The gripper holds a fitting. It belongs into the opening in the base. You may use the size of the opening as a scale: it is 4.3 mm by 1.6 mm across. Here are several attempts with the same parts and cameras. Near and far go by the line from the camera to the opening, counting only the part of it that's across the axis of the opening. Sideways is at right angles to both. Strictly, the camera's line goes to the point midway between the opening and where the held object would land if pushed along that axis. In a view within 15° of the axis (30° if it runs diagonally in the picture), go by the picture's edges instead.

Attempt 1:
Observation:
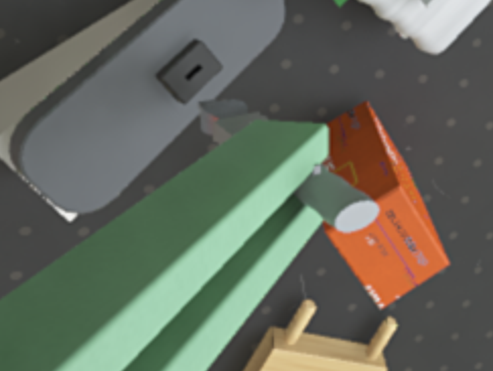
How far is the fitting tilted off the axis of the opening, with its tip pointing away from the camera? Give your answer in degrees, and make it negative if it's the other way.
5

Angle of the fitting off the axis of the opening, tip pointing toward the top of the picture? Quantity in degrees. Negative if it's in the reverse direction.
6

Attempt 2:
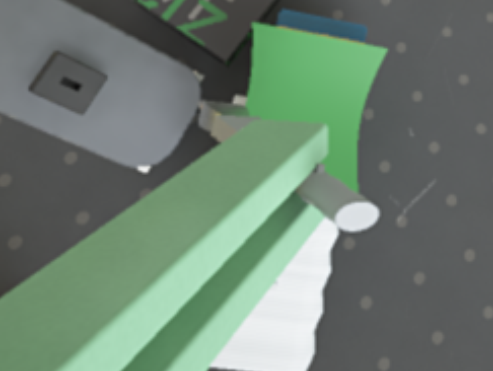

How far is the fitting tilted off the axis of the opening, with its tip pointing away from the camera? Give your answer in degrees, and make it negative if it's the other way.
0

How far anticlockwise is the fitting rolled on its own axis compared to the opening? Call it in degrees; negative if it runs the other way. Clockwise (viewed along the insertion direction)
22

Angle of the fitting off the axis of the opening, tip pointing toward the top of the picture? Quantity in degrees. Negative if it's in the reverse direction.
5

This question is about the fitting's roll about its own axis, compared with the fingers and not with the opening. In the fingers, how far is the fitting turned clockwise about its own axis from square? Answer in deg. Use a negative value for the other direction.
14

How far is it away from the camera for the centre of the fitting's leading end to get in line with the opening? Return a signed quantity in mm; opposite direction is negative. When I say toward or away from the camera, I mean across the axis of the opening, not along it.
-24

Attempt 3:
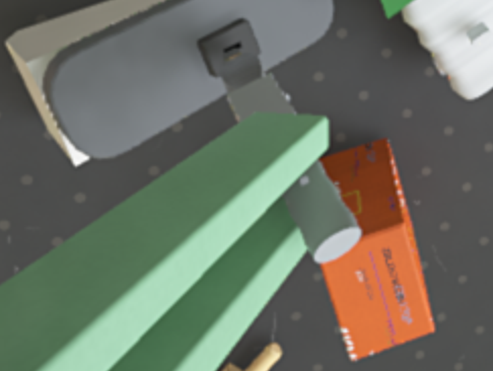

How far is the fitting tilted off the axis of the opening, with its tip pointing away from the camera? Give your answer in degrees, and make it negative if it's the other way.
2

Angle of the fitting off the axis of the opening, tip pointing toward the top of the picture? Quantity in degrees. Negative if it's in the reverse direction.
16

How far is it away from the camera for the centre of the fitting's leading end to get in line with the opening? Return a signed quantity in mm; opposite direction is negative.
1
